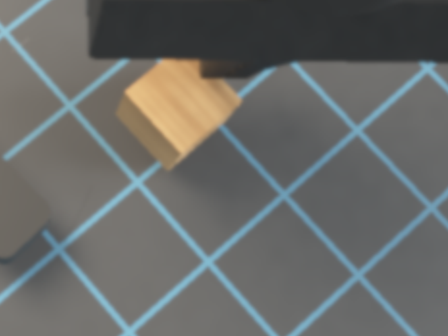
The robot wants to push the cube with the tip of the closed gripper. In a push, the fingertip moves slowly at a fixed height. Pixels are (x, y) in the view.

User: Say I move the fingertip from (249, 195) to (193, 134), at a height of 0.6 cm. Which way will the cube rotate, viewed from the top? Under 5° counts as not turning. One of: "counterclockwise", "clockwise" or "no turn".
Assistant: no turn
